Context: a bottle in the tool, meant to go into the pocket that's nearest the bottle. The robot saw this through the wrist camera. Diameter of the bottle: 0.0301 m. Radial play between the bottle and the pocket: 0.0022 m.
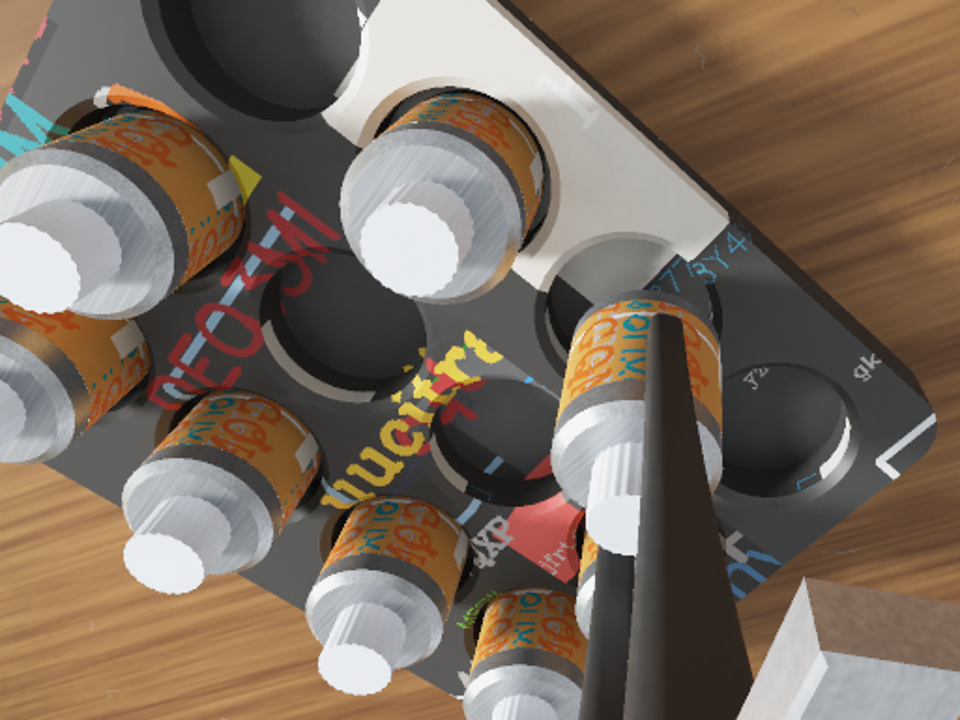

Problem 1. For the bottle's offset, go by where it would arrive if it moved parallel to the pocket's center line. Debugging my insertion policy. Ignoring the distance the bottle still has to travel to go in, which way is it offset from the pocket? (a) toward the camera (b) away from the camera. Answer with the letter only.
b

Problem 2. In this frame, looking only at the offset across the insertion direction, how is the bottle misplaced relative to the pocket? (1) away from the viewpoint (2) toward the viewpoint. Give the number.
1

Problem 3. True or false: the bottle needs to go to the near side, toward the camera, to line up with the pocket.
True

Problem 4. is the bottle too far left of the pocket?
no

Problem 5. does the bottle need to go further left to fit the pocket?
yes

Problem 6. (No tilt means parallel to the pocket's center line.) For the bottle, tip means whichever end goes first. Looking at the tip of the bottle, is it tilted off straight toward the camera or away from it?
Toward
